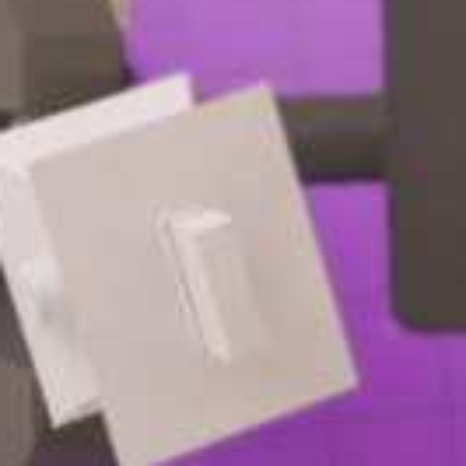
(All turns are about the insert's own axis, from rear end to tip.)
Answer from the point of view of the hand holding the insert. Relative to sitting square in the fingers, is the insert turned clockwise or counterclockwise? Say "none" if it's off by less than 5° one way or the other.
clockwise
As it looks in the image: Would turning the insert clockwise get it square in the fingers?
yes
